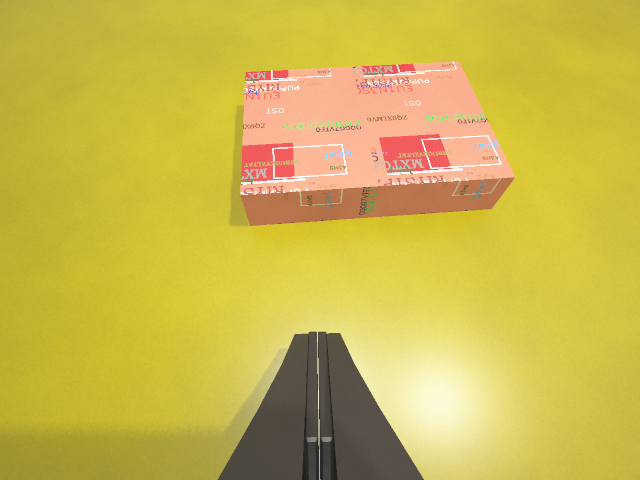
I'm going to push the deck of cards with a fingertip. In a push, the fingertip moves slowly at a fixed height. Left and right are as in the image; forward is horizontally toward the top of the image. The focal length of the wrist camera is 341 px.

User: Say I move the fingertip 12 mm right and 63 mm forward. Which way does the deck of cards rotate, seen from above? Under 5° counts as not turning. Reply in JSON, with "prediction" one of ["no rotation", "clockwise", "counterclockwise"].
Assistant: {"prediction": "no rotation"}

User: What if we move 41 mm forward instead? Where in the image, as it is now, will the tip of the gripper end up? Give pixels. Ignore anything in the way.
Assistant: (318, 227)

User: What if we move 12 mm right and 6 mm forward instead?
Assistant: (360, 335)

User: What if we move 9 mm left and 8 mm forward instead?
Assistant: (286, 325)
